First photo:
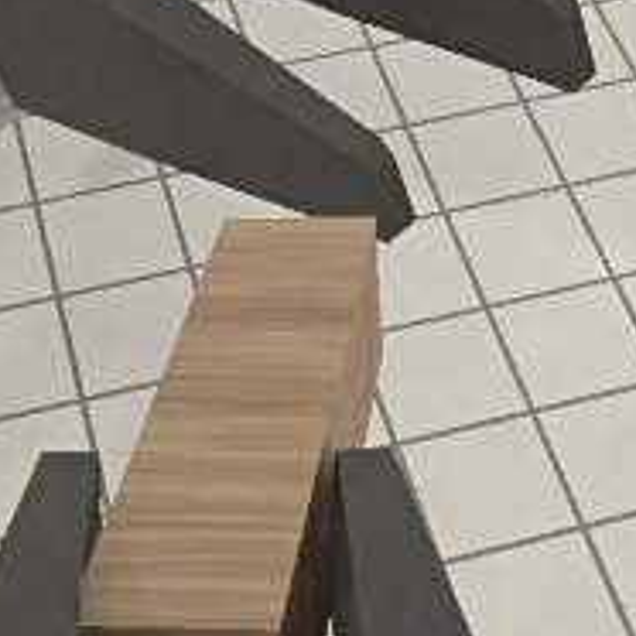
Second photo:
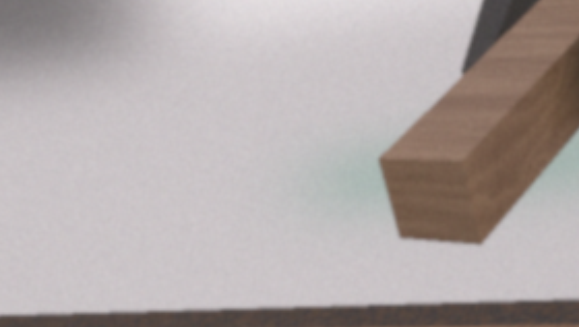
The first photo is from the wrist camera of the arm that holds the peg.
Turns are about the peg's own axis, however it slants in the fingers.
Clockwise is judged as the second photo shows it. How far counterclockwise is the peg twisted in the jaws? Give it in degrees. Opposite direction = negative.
-5
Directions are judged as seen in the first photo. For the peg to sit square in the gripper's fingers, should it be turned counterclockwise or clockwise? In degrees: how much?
clockwise, 5°
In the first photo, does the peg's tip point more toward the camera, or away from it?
away
